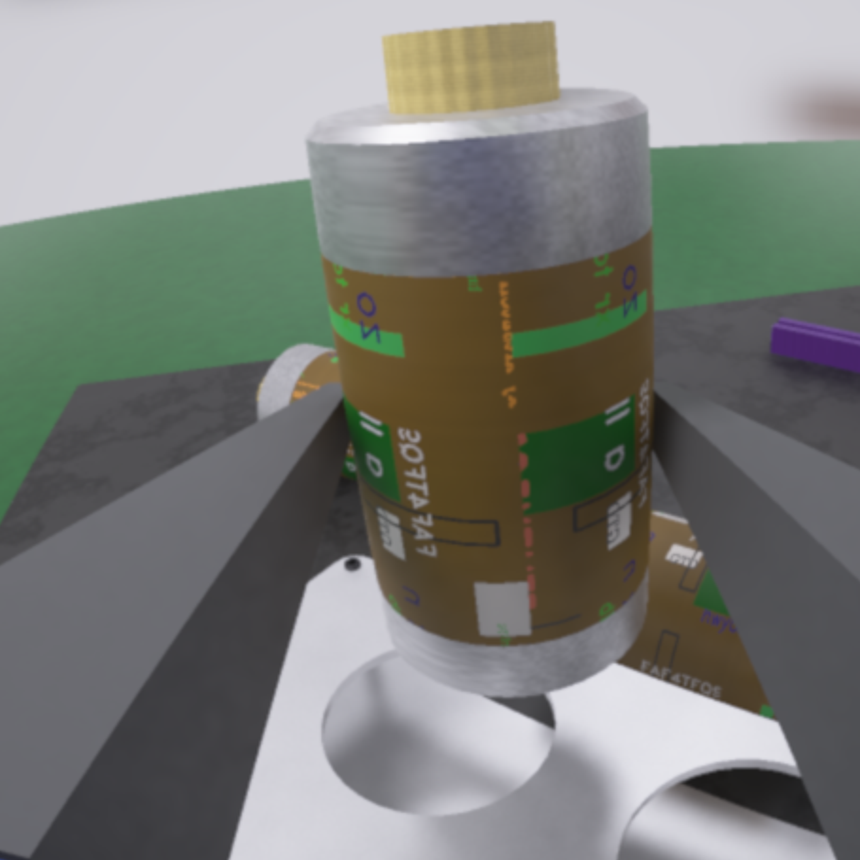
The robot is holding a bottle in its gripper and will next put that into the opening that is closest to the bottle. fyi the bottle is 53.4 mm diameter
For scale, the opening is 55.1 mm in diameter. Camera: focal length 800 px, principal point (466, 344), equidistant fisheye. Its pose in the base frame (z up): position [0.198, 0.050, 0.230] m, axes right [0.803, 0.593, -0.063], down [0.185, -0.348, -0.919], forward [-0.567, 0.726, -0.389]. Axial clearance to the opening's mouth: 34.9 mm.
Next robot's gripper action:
Move the bottle 0.0191 m to the left and 0.0012 m away from the viewer. Then slide it straight in.
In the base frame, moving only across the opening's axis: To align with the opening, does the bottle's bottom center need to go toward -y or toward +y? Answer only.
-y
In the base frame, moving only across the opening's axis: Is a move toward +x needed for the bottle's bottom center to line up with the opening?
No
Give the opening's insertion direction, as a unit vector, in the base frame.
[0.00, 0.00, -1.00]
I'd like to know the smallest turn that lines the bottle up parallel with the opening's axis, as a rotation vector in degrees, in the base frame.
[0, 2, 0]
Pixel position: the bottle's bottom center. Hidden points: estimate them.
(515, 608)
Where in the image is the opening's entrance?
(437, 720)
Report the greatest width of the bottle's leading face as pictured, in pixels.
239 px
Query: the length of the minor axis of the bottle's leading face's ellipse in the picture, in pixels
156 px
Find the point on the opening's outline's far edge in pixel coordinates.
(434, 640)
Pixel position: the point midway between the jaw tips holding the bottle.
(499, 403)
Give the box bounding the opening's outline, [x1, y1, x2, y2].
[321, 640, 555, 815]
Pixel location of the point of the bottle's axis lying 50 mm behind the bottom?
(499, 391)
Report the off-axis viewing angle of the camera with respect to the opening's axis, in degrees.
40°
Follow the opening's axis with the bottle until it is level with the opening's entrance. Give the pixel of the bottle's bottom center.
(519, 716)
